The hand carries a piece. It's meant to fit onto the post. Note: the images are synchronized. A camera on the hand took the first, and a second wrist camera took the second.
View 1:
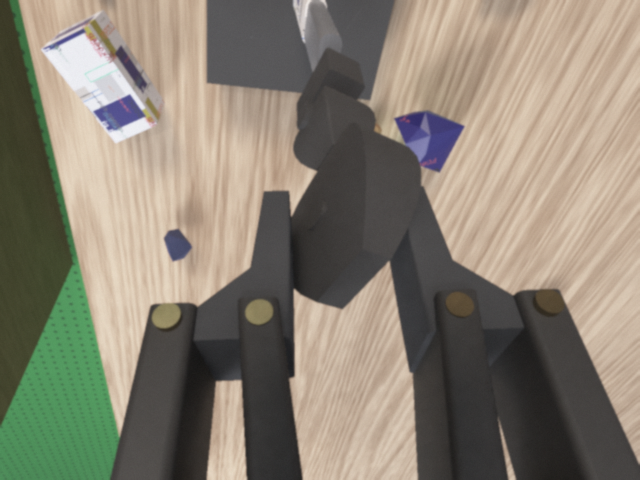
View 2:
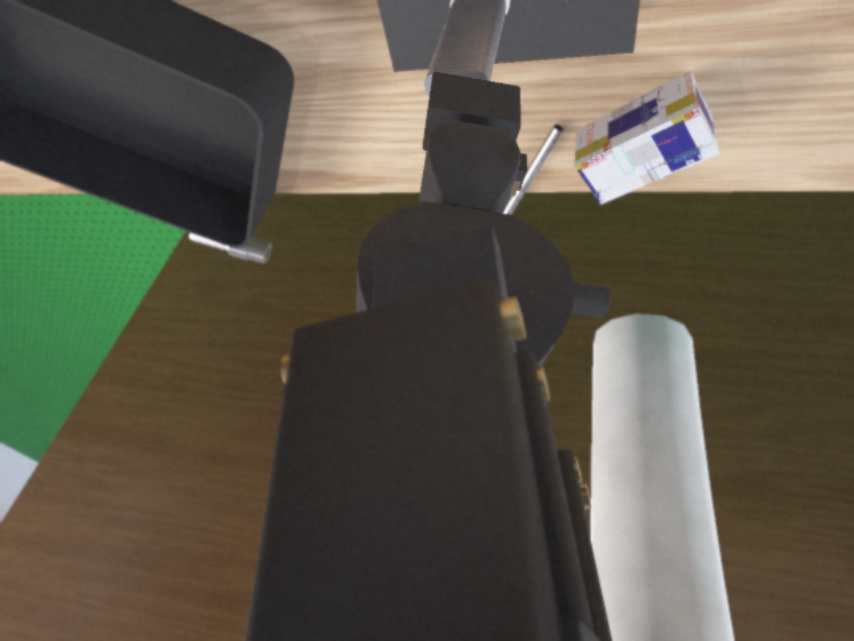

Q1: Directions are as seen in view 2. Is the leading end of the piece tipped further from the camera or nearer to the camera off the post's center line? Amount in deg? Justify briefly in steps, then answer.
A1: If it were straight, the piece would be seen about 32° from end-on
It's seen about 33° from end-on
Its tail end leans 33 - 32 = 1° further from the camera, so its leading end points nearer to the camera
So: Nearer, 1 deg
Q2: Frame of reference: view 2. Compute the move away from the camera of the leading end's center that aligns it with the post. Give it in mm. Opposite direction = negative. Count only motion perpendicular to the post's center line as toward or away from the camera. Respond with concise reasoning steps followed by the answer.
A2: View 2: leading end at [472, 100], post at [456, 86]
View 1: leading end at [326, 84], post at [328, 61]
Let g be the gap along the axis, d the offset away from view 2's camera, and s the offset to the right in view 2
s ≈ 5.0 mm
In view 2 it looks 2.0 mm out along the axis: 0.53 g + 0.85 d - 0.03 s = 2.0
In view 1 it looks 6.5 mm out along the axis: 0.35 g - 0.72 d + 0.59 s = 6.5
Solving: g = 6.7 mm, d = -1.7 mm
So: 1.7
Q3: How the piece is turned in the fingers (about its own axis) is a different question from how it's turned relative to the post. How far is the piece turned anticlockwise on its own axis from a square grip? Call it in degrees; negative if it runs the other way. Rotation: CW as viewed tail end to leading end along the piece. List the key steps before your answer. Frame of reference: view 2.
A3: Across its leading end, its midline runs from [429, 92] to [514, 107]
Square in the fingers, that would run from [431, 111] to [515, 88]
So it's rolled about 28° clockwise
So: -28
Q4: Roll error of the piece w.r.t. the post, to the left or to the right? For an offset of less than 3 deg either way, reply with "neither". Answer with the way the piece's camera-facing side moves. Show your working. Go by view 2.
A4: Across its leading end, its midline runs from [429, 92] to [514, 107]
Matched to the post, that would run from [430, 105] to [516, 94]
So it's rolled about 18° to the right
So: Right
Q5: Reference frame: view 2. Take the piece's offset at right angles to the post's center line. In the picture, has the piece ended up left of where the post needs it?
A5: No
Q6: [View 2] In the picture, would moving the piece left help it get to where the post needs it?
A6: Yes
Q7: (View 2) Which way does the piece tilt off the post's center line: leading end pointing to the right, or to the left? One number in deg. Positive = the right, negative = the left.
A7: -6
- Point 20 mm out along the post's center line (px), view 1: [336, 84]
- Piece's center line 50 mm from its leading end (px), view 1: [339, 182]
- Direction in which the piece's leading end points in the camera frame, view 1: [-0.04, -0.72, 0.69]
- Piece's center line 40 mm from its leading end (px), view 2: [465, 212]
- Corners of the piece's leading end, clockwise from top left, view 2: [433, 70], [521, 85], [508, 127], [426, 113]
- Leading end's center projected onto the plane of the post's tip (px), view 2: [475, 85]
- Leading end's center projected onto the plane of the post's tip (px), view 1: [324, 76]
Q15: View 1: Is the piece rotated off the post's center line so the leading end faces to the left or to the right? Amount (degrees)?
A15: Right, 5 deg
